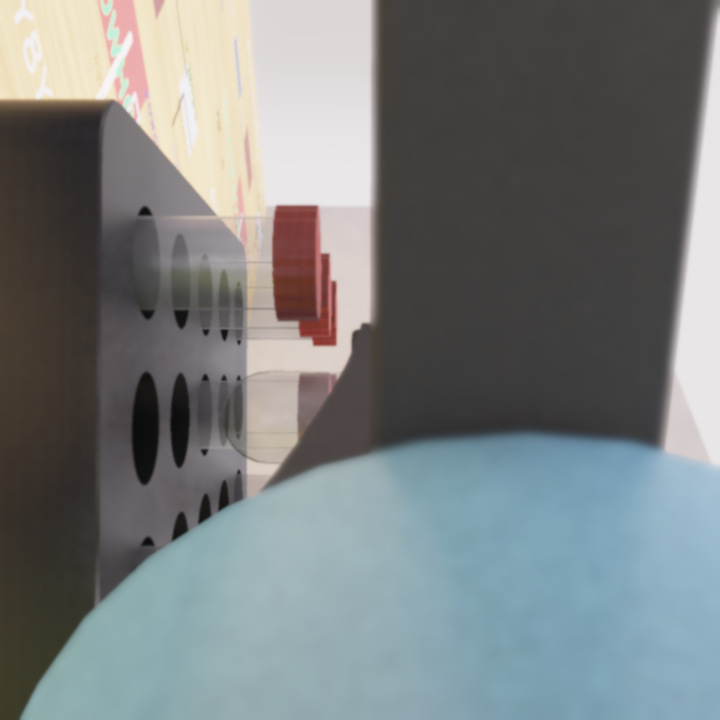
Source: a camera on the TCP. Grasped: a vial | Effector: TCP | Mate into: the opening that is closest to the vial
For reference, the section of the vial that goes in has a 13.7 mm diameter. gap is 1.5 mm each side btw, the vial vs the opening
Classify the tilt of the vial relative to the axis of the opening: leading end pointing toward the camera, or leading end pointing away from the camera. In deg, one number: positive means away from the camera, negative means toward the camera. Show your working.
Leading end at [223, 416]
10 mm back along its center line: [292, 417]
If it were straight, that would be at [292, 416]
The difference has a component of 0.0 px away from the camera
At about 0.53 px/mm, that's 0.0 / 0.53 = 0.0 mm
Its back end leans asin(0.0 / 10) = 0° that way
Final answer: 0
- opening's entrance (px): [146, 428]
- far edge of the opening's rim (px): [159, 427]
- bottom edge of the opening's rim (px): [145, 485]
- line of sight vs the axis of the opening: 76 deg
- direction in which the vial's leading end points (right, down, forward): [-1.00, -0.02, 0.00]
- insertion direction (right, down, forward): [-1.00, 0.00, 0.00]
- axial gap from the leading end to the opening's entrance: 11.4 mm
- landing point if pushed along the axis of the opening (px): [146, 416]
